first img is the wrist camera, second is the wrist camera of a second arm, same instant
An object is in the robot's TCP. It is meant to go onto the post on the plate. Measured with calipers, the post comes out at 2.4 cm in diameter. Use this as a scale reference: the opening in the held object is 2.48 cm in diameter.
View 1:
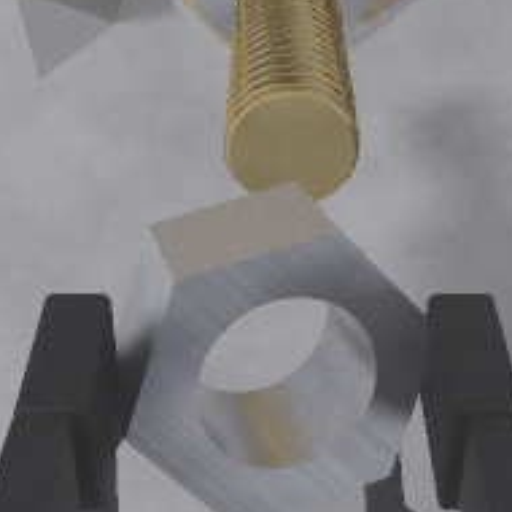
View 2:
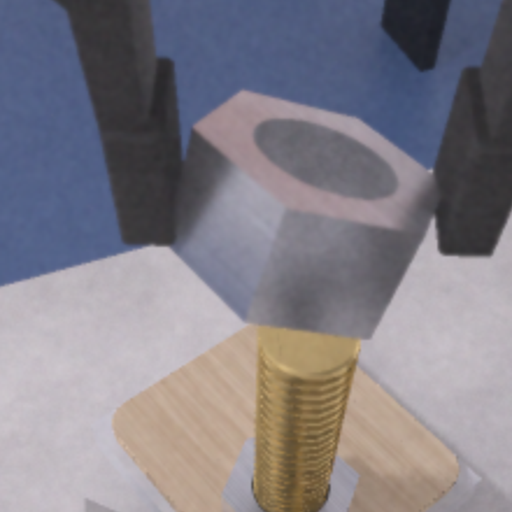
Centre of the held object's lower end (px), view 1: (249, 317)
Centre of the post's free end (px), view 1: (292, 152)
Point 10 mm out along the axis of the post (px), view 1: (293, 184)
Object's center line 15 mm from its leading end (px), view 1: (277, 365)
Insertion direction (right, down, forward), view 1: [0.00, -0.48, 0.88]
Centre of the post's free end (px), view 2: (309, 333)
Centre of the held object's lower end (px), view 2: (285, 264)
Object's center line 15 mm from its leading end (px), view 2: (315, 188)
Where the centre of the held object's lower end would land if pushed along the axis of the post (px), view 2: (278, 368)
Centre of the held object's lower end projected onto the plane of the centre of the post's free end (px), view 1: (252, 201)
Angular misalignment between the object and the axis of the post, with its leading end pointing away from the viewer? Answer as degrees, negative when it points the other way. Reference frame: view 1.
14
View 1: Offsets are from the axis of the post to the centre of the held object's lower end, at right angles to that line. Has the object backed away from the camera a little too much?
Yes
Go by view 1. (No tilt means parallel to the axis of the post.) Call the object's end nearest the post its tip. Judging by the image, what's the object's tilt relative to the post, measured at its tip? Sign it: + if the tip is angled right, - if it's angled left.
-16°
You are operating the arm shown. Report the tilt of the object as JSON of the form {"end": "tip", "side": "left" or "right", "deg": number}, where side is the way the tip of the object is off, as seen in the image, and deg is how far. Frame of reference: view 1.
{"end": "tip", "side": "left", "deg": 16}
